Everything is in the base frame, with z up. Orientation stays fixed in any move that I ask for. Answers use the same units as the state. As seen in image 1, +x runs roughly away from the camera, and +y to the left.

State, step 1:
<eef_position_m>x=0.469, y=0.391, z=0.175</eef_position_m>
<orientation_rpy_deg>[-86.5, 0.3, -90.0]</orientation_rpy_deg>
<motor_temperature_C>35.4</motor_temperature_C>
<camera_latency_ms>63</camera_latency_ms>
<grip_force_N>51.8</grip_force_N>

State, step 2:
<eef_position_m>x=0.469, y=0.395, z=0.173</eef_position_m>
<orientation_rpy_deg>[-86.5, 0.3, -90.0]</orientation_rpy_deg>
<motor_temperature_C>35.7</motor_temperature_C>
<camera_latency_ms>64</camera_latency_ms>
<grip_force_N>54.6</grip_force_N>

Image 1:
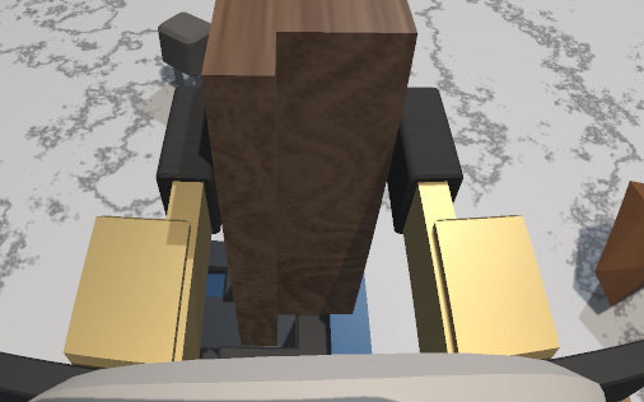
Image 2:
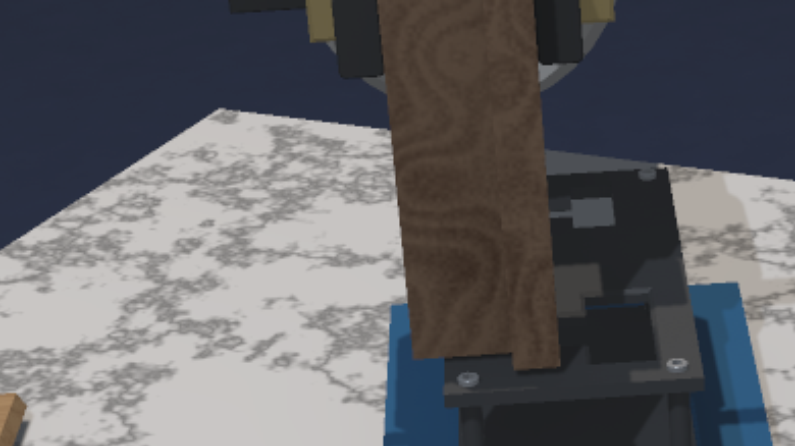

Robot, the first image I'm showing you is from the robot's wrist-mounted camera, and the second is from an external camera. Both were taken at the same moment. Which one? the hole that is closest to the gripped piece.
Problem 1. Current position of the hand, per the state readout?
x=0.469, y=0.395, z=0.173

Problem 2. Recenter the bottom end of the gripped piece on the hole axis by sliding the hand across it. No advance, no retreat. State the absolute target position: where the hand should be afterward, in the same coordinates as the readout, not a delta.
x=0.461, y=0.414, z=0.173

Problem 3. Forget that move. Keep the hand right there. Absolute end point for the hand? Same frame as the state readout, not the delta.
x=0.469, y=0.395, z=0.173
